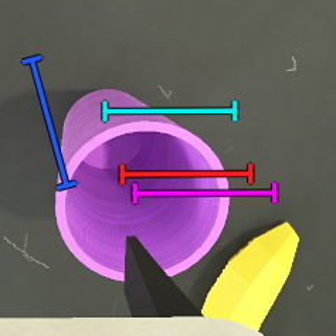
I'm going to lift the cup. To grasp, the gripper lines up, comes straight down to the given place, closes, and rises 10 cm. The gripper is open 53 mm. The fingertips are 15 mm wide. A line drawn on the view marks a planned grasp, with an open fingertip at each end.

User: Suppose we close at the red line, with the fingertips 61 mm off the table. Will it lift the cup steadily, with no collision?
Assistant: Yes.
